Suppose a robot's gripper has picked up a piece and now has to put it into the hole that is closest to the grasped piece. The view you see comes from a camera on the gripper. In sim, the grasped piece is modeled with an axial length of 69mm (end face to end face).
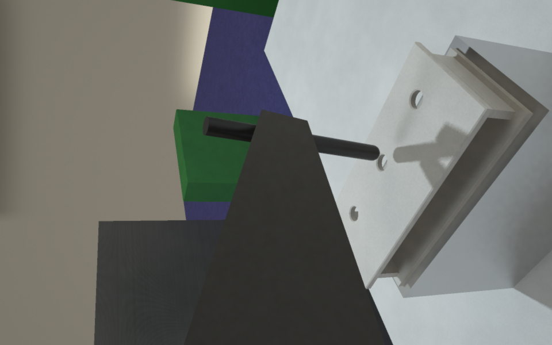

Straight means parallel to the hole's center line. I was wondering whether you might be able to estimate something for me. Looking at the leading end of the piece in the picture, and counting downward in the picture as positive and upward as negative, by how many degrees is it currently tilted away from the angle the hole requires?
+5°
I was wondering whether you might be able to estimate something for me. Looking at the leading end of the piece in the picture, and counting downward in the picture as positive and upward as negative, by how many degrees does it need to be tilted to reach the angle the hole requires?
-5°
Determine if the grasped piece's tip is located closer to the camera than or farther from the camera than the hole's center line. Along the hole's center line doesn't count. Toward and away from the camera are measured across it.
Closer
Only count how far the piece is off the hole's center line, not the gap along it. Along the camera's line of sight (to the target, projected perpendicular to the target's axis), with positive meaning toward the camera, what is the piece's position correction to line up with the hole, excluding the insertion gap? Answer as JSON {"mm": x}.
{"mm": -6}
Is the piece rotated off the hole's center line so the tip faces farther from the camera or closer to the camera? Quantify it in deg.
Farther, 5°
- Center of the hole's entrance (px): (381, 162)
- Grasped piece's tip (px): (377, 153)
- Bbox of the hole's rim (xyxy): [376, 154, 386, 170]
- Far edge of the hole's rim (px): (376, 162)
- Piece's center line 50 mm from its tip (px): (259, 134)
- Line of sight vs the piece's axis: 51°
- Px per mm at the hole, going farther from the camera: 1.5
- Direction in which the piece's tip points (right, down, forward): [0.89, 0.11, 0.44]
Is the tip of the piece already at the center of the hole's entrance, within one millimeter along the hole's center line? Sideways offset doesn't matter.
No
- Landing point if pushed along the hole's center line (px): (391, 154)
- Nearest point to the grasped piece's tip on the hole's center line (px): (368, 161)
